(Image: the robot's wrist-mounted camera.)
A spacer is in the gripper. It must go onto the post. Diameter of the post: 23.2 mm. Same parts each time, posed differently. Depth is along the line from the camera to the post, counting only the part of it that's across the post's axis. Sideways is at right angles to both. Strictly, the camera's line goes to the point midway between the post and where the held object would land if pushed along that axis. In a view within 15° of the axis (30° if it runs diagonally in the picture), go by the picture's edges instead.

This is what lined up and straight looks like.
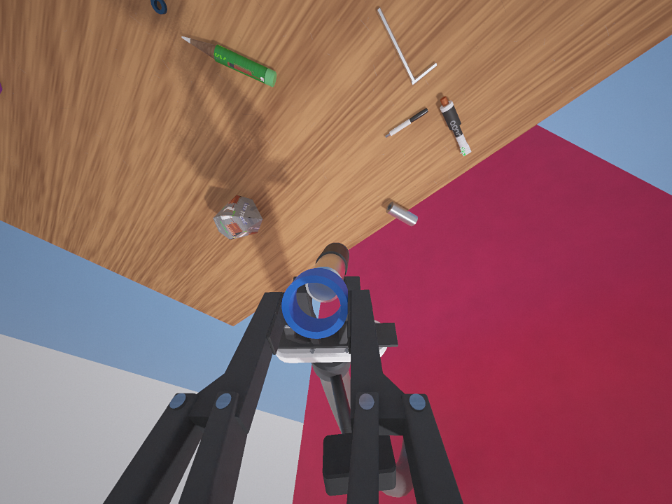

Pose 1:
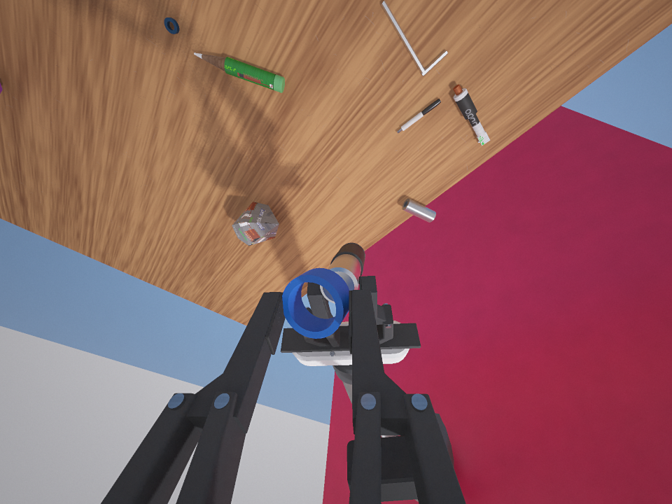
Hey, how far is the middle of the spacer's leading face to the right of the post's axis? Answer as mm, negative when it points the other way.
-5.5
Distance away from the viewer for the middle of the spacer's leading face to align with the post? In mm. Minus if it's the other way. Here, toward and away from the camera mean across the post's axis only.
-3.1
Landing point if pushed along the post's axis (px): (327, 287)

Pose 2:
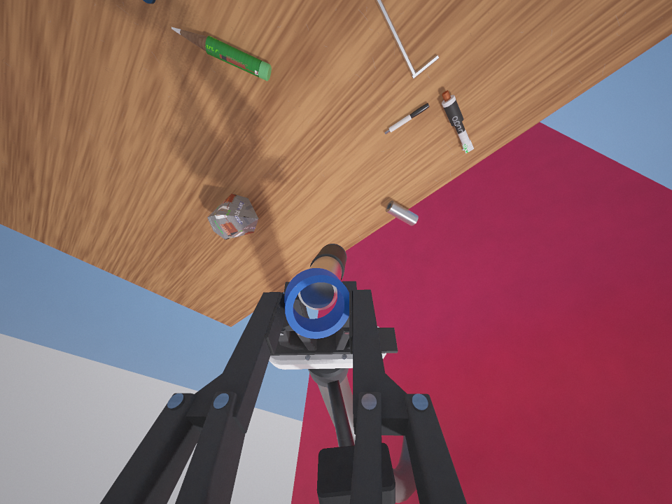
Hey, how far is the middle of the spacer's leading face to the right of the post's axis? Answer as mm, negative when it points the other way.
0.0
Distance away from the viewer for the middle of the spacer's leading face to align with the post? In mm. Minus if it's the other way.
0.0
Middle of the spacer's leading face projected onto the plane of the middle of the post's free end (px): (317, 292)

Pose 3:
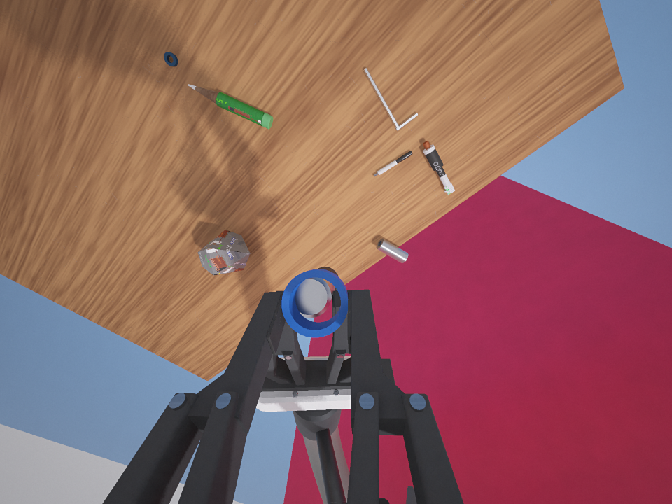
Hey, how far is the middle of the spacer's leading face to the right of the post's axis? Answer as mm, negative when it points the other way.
4.8
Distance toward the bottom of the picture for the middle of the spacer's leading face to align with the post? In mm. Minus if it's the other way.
-0.9
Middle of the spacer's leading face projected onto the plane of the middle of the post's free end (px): (318, 298)

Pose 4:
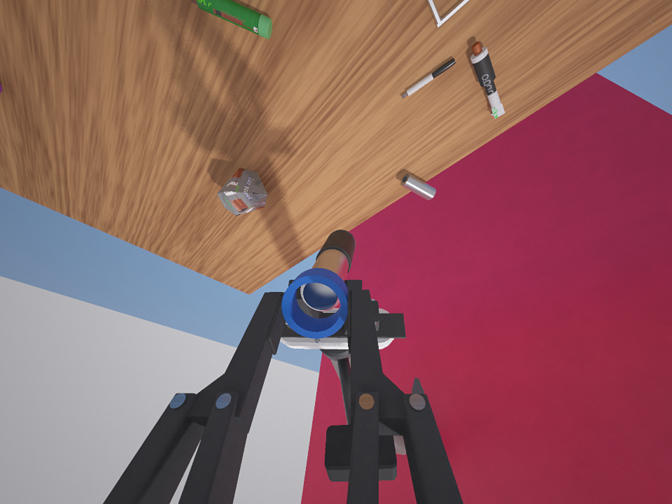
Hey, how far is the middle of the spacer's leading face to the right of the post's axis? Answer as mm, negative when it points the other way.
-0.1
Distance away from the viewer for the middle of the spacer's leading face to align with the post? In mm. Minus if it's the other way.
0.3
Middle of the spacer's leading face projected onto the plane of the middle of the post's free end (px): (320, 294)

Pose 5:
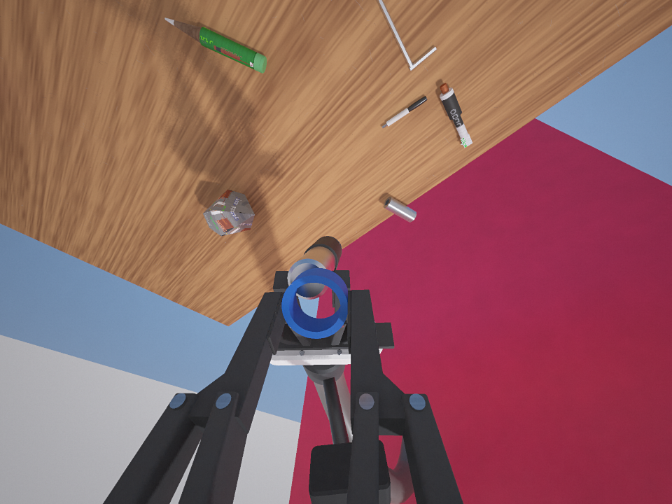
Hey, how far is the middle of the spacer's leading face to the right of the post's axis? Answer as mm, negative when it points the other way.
9.5
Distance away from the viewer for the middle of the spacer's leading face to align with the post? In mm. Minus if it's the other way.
-4.3
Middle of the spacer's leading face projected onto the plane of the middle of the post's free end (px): (319, 295)

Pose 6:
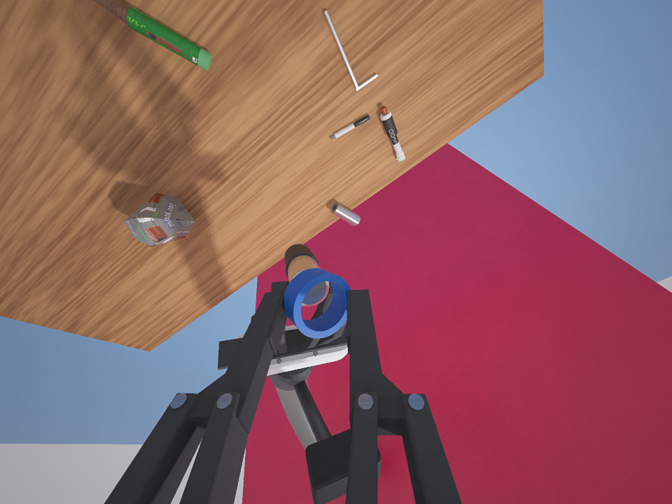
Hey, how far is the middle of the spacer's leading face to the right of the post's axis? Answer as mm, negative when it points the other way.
-0.5
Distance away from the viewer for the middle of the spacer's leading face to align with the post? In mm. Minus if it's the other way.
-0.4
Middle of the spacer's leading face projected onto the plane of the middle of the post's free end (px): (309, 289)
